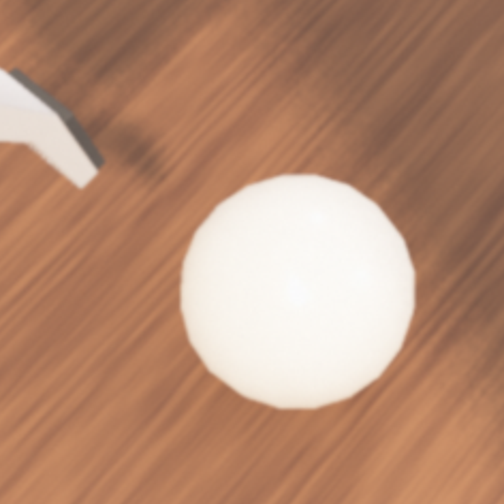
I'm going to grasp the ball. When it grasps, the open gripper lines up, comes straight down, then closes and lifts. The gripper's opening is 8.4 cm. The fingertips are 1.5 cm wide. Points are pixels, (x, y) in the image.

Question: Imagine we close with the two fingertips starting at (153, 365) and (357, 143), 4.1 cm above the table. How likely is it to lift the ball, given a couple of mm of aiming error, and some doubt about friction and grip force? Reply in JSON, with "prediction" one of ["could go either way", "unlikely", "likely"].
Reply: {"prediction": "could go either way"}
